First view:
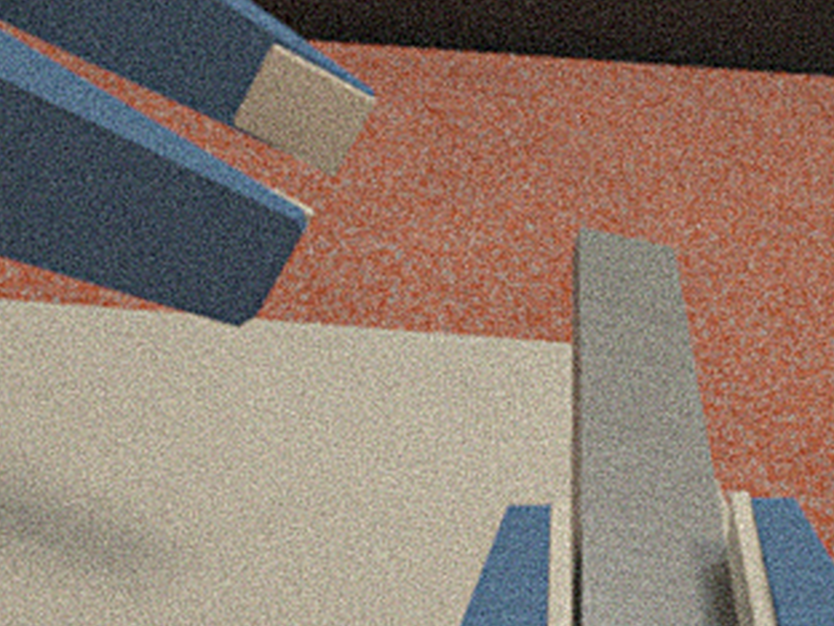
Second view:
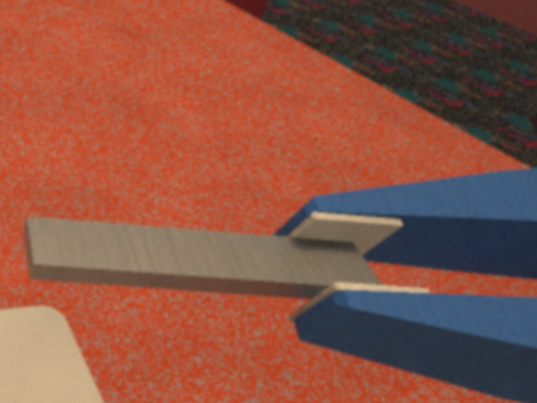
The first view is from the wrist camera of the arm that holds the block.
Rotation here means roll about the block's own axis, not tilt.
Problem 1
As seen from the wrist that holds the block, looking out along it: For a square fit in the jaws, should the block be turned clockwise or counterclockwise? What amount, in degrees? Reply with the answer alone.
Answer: counterclockwise, 16.4°
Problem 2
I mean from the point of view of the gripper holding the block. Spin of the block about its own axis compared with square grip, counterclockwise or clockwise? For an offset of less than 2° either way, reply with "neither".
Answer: clockwise
